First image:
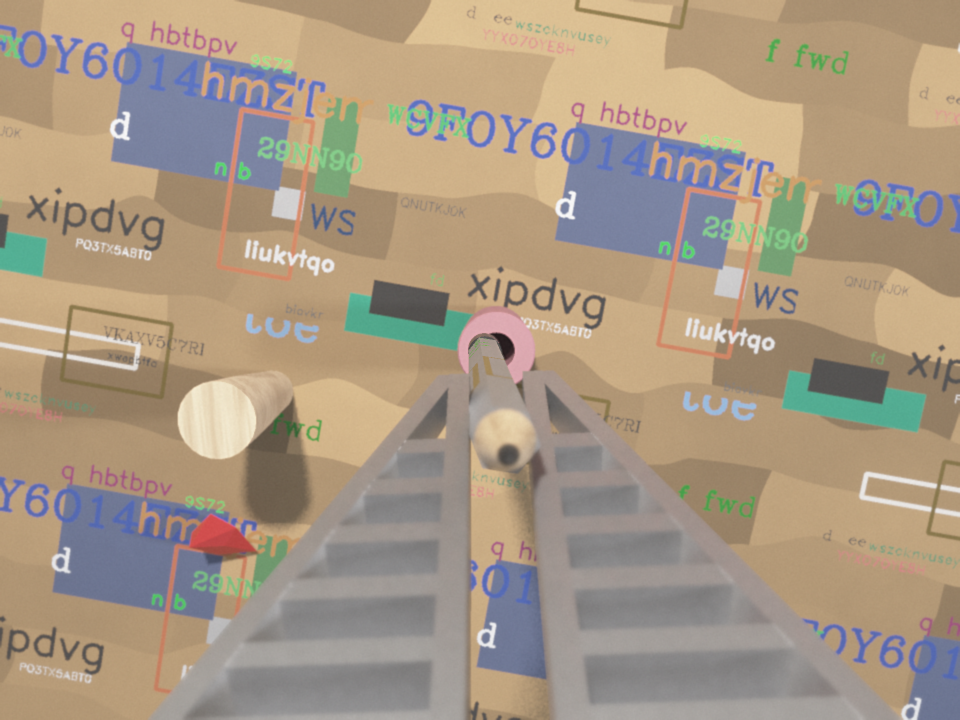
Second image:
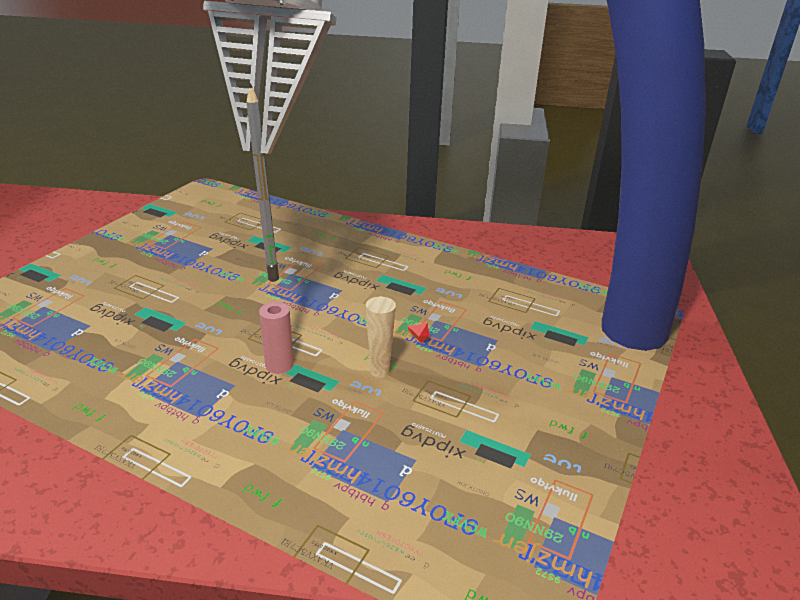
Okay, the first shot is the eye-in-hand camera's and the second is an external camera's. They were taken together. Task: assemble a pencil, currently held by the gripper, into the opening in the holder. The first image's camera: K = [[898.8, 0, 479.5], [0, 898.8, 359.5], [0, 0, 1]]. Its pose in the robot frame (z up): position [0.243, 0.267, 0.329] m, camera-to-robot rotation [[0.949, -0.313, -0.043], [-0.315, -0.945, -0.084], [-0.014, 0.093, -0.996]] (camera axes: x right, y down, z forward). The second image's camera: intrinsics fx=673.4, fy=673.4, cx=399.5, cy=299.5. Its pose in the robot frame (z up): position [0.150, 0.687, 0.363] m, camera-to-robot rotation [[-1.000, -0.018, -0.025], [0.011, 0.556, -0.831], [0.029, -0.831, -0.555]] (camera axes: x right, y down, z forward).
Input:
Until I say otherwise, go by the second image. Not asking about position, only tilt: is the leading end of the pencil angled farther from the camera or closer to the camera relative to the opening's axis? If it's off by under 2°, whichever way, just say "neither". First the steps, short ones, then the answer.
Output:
If it were straight, the pencil would be seen about 58° from end-on
It's seen about 59° from end-on
Its rear end leans 59 - 58 = 1° farther from the camera, so its leading end points closer to the camera
Answer: neither
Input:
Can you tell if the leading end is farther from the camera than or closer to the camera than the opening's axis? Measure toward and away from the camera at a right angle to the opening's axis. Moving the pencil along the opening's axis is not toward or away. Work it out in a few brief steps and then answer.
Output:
Leading end at [273, 279], opening at [274, 309]
Gap along the axis ≈ 31.0 mm
Pushed straight in, it lands at [276, 312]
Its miss has a component of 3.2 px closer to the camera
Scale that way ≈ 0.71 px/mm
Offset = 3.2 / 0.71 = 4.5 mm
Answer: Closer
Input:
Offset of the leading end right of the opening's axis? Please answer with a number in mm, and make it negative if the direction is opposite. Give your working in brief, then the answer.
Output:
Leading end at [273, 279], opening at [274, 309]
Gap along the axis ≈ 31.0 mm
Pushed straight in, it lands at [276, 312]
Its miss has a component of 1.9 px right
Scale that way ≈ 1.28 px/mm
Offset = 1.9 / 1.28 = 1.5 mm
Answer: 1.5
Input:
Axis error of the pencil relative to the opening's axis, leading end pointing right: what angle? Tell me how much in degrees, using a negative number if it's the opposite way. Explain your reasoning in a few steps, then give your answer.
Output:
Leading end at [273, 279]
50 mm back along its center line: [266, 220]
If it were straight, that would be at [268, 221]
The difference has a component of 1.7 px left
At about 1.41 px/mm, that's 1.7 / 1.41 = 1.2 mm
Its rear end leans asin(1.2 / 50) = 1° that way, so its leading end points right
Answer: 1
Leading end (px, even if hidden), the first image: [483, 348]
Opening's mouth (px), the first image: [496, 350]
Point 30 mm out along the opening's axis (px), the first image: [496, 359]
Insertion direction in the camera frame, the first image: [0.01, -0.09, 1.00]
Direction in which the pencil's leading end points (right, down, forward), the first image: [-0.01, -0.09, 1.00]
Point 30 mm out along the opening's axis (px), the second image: [271, 277]
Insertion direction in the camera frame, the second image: [-0.03, 0.83, 0.56]
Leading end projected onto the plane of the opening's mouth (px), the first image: [484, 340]
